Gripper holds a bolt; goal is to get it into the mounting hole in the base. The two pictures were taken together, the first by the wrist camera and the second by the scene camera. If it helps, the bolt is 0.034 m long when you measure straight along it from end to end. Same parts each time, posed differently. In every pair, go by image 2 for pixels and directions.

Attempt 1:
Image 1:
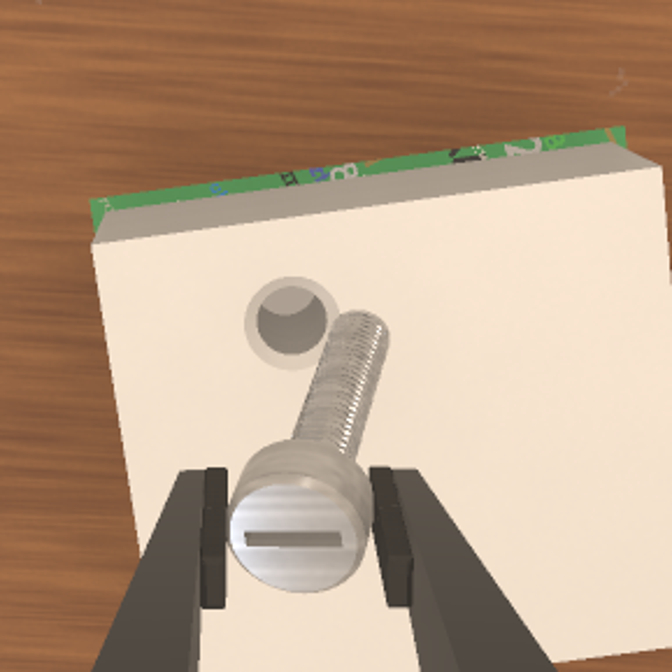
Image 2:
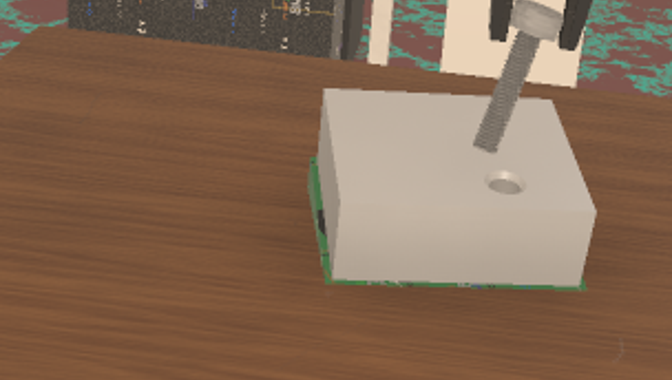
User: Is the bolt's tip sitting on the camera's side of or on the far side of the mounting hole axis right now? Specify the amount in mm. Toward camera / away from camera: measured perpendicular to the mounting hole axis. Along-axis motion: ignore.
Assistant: camera's side, 1.6 mm
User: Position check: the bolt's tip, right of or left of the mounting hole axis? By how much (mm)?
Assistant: left, 6.1 mm
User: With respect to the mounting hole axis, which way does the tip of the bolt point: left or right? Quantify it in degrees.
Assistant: left, 11.7 degrees
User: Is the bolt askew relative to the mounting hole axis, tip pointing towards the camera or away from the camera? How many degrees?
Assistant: towards, 16.6 degrees
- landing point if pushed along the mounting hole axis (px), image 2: [478, 181]

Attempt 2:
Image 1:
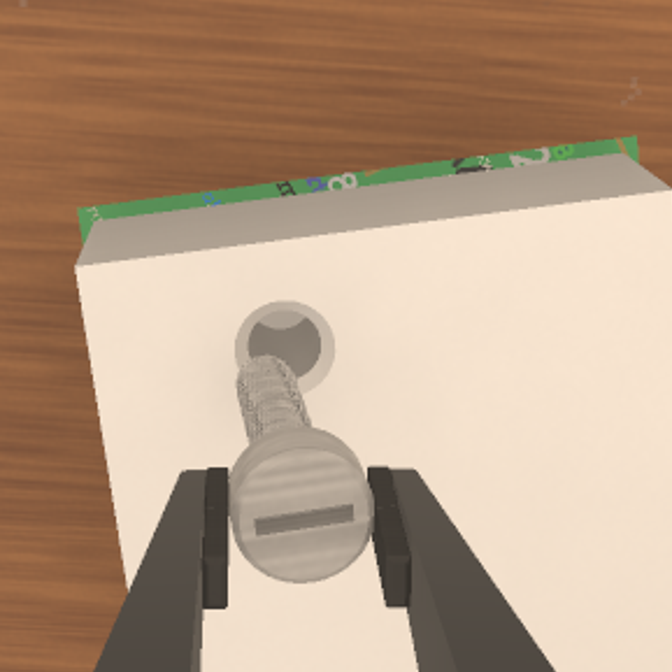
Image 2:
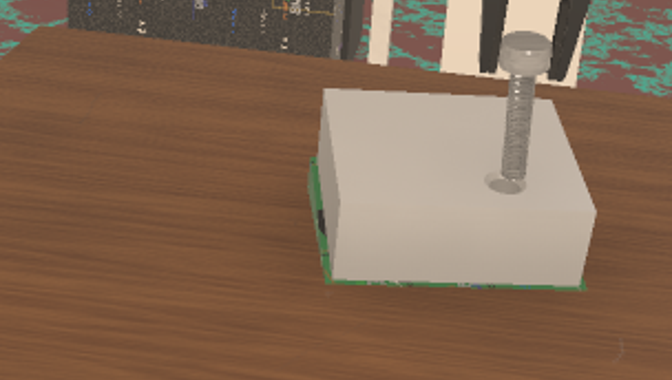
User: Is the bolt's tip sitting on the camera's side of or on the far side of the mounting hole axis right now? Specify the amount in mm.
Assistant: far side, 3.5 mm
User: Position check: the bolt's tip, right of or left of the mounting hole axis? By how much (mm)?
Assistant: right, 1.4 mm
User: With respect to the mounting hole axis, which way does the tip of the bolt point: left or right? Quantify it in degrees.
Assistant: right, 4.3 degrees
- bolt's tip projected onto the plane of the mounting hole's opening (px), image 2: [513, 176]

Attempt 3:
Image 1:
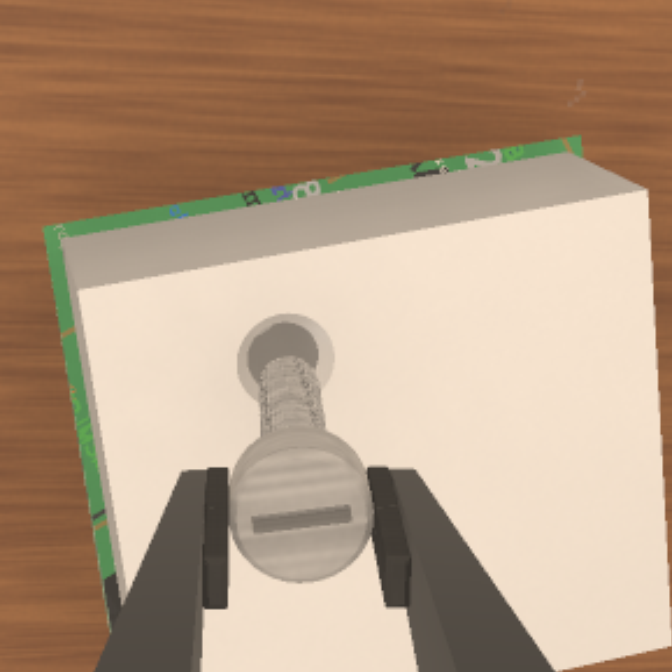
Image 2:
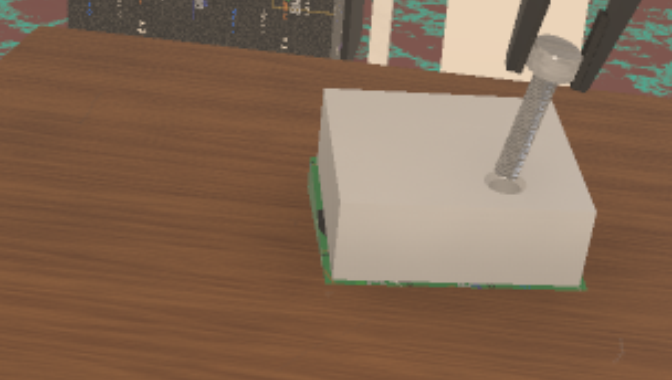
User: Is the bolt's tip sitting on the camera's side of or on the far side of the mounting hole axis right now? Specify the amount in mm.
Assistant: far side, 1.9 mm
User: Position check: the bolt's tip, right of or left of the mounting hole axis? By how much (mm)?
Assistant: left, 0.3 mm
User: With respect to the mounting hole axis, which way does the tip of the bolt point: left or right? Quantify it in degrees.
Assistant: left, 10.8 degrees
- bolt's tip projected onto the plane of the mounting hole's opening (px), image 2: [504, 178]

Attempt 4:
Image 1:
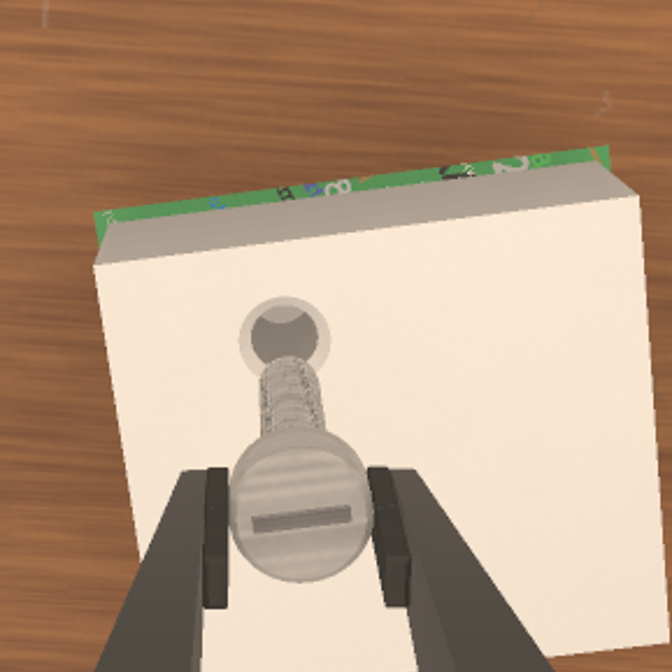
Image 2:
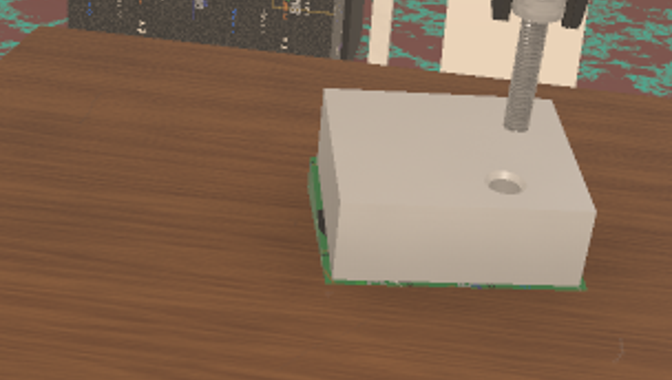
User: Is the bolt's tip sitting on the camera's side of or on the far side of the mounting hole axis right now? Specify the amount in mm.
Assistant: 0.0 mm
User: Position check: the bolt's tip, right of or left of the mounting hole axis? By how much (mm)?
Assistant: 0.0 mm
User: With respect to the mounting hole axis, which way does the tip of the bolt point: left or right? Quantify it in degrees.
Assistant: 0.0 degrees
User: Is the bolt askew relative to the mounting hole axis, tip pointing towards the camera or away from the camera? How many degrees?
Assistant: 0.0 degrees
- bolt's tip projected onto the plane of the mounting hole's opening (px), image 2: [505, 182]
